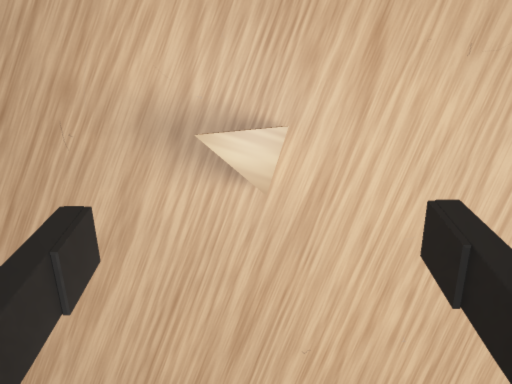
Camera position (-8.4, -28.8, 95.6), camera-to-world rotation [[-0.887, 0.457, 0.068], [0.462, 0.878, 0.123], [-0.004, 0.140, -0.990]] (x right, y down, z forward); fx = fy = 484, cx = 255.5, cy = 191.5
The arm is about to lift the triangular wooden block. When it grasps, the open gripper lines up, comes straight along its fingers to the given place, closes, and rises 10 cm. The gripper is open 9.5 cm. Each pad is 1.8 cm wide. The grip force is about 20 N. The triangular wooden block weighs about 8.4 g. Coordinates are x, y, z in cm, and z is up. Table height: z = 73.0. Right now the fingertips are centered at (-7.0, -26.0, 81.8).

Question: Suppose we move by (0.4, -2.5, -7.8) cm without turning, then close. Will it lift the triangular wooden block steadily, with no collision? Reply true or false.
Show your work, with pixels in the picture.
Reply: Open fingertips: (118, 149) and (332, 145)
Their height above the table: 1.0 cm
Way in: clear.
The fingers overlap it by 1.8 cm from their tips.
Width at the pads: 3.7 cm
Once gripped, the pads press on it about 5° from head-on.
Weight: about 8.4 g
Center of mass: (250, 150)
The pads can hold that.
Answer: true
